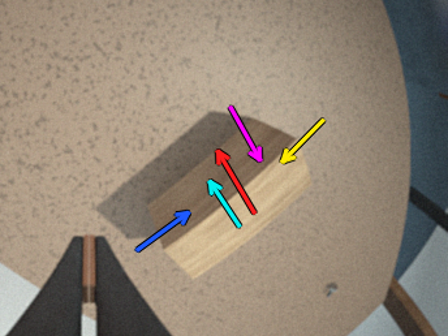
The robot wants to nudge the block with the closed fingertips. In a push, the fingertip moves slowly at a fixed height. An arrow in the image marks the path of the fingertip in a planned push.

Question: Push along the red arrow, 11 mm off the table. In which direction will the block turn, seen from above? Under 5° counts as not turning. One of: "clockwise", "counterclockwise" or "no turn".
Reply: counterclockwise
